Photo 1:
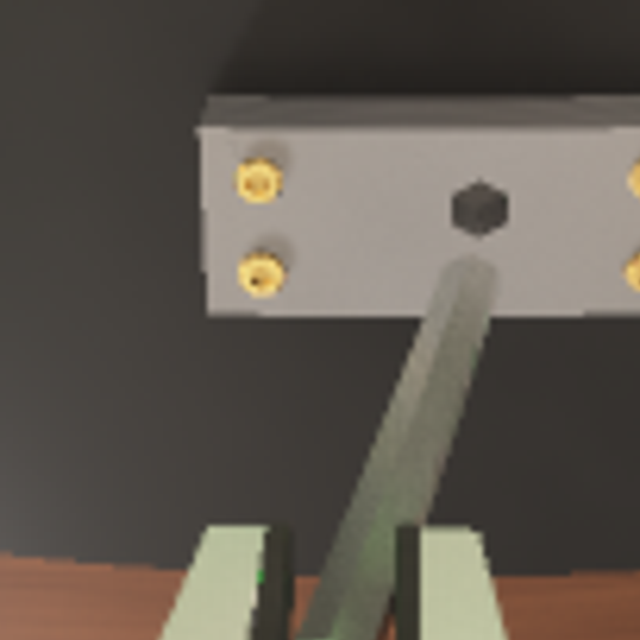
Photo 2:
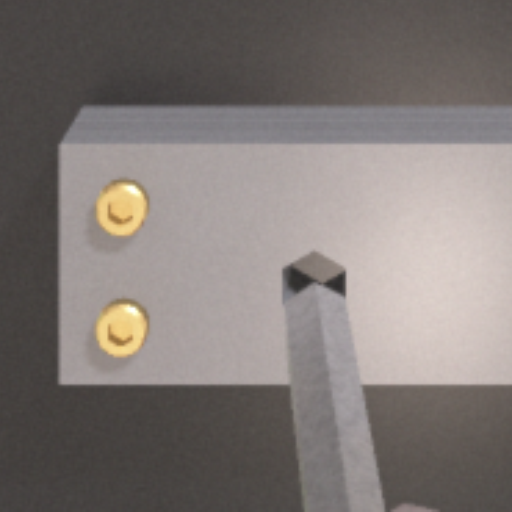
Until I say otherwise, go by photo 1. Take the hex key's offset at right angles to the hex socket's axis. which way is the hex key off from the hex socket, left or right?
left
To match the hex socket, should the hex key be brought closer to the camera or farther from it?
Closer
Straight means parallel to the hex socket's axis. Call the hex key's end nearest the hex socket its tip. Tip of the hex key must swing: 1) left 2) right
1
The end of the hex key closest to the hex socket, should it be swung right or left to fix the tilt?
It should be swung left.
